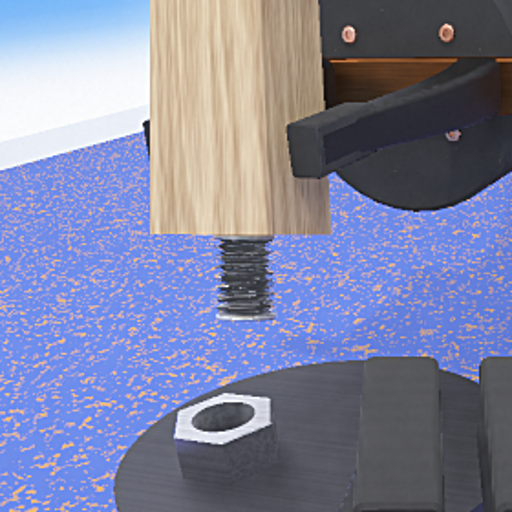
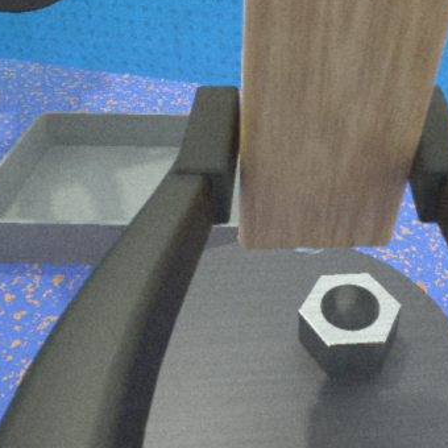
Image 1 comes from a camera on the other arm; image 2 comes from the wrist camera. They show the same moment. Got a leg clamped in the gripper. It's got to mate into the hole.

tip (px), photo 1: (246, 318)
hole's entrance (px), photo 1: (223, 416)
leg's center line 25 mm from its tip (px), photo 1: (243, 219)
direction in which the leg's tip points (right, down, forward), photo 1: [0.00, 0.98, 0.18]
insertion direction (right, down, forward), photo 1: [0.08, 0.88, 0.48]
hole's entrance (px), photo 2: (350, 306)
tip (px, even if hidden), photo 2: (305, 229)
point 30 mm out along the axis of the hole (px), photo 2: (355, 227)
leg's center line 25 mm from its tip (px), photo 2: (313, 173)
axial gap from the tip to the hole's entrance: 30.0 mm
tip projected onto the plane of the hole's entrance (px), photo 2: (304, 308)
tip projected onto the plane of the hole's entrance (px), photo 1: (265, 422)
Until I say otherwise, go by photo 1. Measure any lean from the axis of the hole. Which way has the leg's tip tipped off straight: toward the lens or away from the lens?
Toward the lens, by 17°.
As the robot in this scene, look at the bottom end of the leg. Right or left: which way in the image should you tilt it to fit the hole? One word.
right
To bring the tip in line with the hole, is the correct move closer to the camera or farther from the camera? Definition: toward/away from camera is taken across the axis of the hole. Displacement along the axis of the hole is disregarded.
farther
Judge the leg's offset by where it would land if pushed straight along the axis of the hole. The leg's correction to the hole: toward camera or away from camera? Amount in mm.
Away from camera, 7.8 mm.
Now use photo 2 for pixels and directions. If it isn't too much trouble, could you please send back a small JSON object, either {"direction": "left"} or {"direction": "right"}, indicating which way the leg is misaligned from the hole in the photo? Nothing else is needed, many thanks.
{"direction": "left"}
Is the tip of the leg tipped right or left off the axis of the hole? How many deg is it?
5° left
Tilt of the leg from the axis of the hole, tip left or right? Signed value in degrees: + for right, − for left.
-5
